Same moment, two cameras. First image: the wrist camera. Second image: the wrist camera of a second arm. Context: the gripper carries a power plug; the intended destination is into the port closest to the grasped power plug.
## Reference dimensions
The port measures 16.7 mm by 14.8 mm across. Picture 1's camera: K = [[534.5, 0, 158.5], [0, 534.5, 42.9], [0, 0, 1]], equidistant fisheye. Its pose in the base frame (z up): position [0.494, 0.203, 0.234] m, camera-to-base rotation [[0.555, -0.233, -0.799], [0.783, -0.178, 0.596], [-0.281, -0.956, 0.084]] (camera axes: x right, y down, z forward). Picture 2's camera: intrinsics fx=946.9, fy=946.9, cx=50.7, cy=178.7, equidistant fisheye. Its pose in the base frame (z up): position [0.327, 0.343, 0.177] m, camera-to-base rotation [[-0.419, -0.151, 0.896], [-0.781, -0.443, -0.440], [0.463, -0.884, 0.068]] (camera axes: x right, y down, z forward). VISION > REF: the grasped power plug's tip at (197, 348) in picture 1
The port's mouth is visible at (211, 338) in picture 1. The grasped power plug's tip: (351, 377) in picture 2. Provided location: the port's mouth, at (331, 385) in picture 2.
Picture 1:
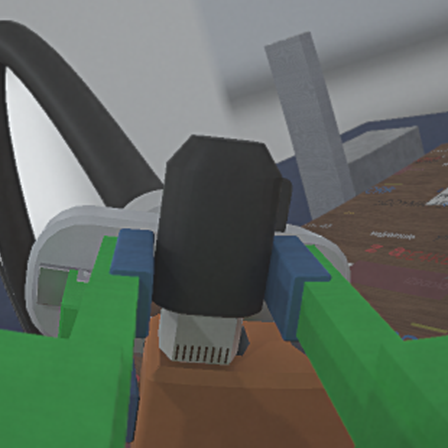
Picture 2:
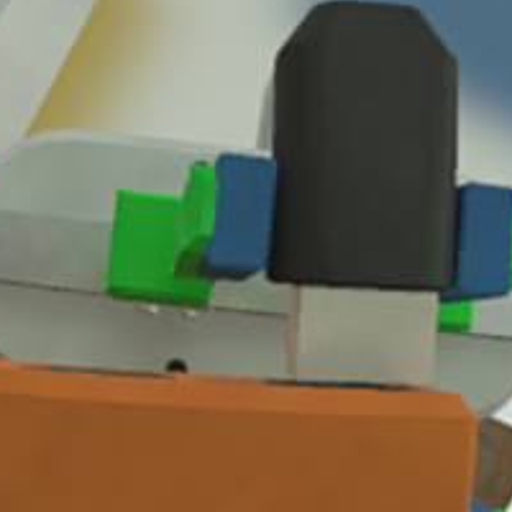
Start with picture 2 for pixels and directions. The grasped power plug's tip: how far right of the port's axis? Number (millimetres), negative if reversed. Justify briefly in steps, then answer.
Leading end at (351, 377), port at (331, 385)
Gap along the axis ≈ 0.7 mm
Pushed straight in, it lands at (351, 383)
Its miss has a component of 19.3 px right
Scale that way ≈ 8.41 px/mm
Offset = 19.3 / 8.41 = 2.3 mm
So: 2.3
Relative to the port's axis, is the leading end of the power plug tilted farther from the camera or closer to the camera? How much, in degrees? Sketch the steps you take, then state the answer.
If it were straight, the power plug would be seen about 88° from end-on
It's seen about 85° from end-on
Its back end leans 88 - 85 = 3° closer to the camera, so its leading end points farther from the camera
So: 3 degrees farther
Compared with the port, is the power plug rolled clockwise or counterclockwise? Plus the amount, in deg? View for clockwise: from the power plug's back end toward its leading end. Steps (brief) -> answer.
Across its leading end, its midline runs from (286, 374) to (415, 379)
Matched to the port, that would run from (286, 374) to (415, 379)
So it's rolled about 0°
So: 0 degrees
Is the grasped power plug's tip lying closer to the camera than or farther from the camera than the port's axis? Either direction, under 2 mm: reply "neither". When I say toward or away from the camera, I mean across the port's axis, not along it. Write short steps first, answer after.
Picture 2: leading end at (351, 377), port at (331, 385)
Picture 1: leading end at (197, 348), port at (211, 338)
Let g be the gap along the axis, d the offset away from picture 2's camera, and s the offset to the right in picture 2
s ≈ 2.3 mm
In picture 2 it looks 1.0 mm out along the axis: 1.0 g + 0.04 d = 1.0
In picture 1 it looks -2.7 mm out along the axis: 0.89 g - 0.46 d + 0.01 s = -2.7
Solving: g = 0.7 mm, d = 7.3 mm
So: farther
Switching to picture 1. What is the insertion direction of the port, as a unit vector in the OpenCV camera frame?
[-0.13, 0.99, -0.05]
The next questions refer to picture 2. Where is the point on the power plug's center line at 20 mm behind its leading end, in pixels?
(361, 212)
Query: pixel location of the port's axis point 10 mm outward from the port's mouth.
(337, 297)
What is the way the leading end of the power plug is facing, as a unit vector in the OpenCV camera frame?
[-0.07, 0.99, -0.10]
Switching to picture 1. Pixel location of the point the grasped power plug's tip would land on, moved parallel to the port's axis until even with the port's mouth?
(197, 351)
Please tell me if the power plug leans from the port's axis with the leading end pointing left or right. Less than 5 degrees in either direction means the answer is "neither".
neither
